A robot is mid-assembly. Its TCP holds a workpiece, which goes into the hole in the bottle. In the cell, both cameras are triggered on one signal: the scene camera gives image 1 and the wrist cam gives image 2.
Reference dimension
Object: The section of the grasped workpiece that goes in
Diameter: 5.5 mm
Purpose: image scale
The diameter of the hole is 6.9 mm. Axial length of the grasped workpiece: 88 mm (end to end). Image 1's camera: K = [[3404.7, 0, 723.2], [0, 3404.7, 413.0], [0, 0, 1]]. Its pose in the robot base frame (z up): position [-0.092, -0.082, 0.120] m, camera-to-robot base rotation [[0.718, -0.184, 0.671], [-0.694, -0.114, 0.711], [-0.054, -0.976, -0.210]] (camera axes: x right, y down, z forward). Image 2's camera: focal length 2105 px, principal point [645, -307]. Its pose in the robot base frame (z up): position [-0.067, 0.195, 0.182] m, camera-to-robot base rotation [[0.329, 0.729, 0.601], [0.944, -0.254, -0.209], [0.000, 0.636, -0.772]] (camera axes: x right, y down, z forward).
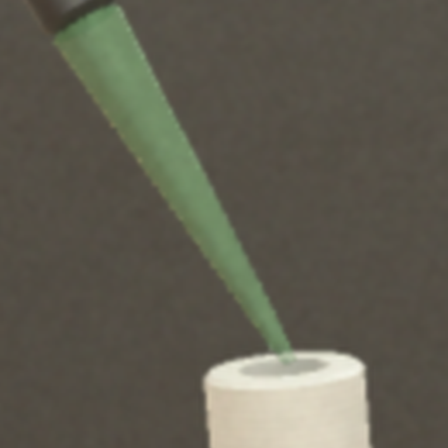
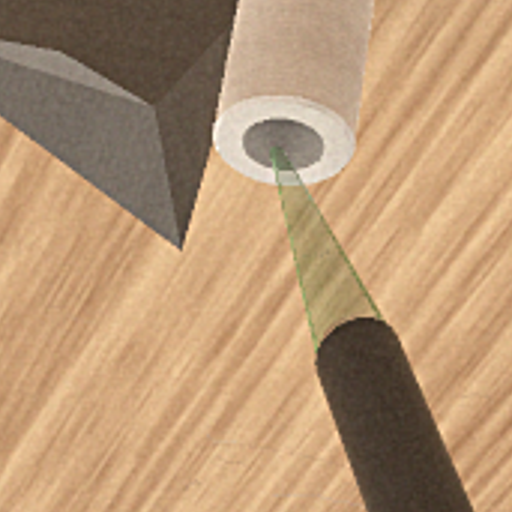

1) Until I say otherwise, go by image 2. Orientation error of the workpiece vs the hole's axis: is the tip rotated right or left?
Left

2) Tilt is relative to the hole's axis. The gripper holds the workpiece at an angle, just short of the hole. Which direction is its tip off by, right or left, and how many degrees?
Left, 15 degrees

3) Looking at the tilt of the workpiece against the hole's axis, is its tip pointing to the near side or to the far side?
Far side

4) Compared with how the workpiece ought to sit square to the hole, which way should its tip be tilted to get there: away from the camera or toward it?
Toward it
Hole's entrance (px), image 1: [283, 367]
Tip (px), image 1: [290, 362]
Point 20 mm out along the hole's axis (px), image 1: [261, 99]
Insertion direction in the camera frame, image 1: [0.05, 0.98, 0.21]
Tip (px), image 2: [276, 151]
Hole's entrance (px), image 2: [283, 144]
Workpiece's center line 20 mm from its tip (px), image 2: [327, 279]
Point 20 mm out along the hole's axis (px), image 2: [248, 356]
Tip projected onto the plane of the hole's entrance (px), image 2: [277, 147]
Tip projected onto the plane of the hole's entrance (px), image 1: [290, 368]

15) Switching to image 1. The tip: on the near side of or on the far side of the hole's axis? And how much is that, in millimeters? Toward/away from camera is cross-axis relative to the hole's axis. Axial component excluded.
0.4 mm to the near side
